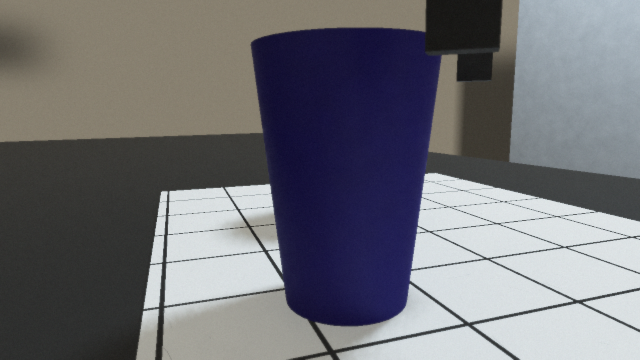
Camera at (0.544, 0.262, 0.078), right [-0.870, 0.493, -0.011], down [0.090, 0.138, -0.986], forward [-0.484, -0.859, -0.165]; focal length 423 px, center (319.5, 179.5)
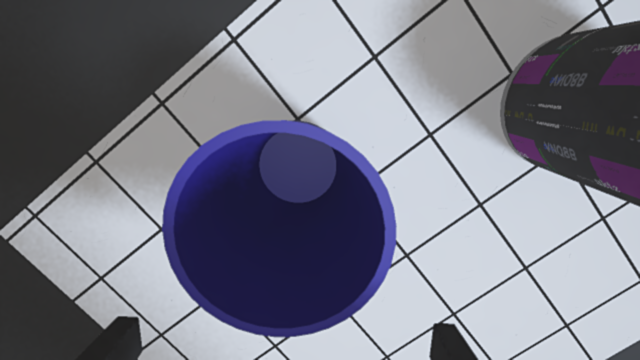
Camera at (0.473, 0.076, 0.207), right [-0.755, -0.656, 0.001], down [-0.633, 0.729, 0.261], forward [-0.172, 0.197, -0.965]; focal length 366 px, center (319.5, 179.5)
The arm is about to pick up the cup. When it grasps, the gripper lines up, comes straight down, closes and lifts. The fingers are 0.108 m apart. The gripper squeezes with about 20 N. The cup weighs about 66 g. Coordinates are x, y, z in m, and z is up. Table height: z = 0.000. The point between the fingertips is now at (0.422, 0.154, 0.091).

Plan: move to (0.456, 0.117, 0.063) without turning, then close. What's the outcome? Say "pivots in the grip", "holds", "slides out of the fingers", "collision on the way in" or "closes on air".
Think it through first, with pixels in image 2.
Open fingertips: (155, 184) and (418, 190)
Their height above the table: 0.063 m
Way in: clear.
The fingers overlap it by 0.040 m from their tips.
Width at the pads: 0.068 m
Once gripped, the pads press on it about 5° from head-on.
Weight: about 66 g
Center of mass: (292, 189), 0.004 m horizontally from the middle of where it's gripped
The pads can hold that.
Answer: holds

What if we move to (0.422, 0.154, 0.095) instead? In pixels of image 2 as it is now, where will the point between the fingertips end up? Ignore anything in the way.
(285, 345)

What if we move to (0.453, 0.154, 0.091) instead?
(218, 288)

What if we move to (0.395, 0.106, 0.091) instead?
(428, 293)

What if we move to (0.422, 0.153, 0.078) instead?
(290, 314)

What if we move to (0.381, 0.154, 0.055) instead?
(357, 334)
